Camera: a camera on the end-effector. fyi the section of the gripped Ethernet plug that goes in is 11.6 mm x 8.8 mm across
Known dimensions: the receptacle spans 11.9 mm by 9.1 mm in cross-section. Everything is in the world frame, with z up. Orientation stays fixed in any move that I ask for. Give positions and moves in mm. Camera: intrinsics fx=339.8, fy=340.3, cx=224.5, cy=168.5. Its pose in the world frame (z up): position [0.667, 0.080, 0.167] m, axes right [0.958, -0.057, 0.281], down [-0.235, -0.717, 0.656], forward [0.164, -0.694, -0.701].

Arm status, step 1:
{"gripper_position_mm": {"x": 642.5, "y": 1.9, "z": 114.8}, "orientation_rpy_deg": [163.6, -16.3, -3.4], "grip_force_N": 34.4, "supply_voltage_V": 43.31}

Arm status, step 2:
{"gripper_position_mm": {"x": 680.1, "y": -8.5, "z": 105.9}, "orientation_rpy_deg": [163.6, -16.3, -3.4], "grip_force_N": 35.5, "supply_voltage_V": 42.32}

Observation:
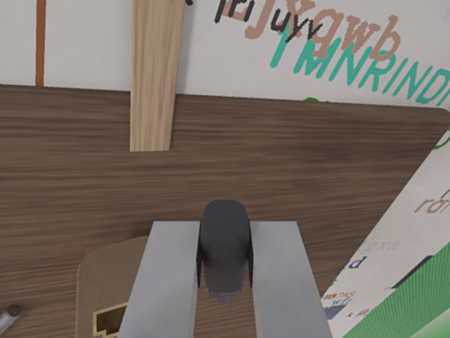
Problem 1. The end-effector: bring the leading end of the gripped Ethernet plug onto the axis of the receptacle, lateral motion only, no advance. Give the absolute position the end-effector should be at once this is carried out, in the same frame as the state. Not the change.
{"x": 637.2, "y": -8.5, "z": 102.7}

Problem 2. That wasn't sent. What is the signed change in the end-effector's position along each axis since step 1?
{"x": 37.6, "y": -10.4, "z": -8.9}

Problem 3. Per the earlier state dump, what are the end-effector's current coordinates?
{"x": 680.1, "y": -8.5, "z": 105.9}
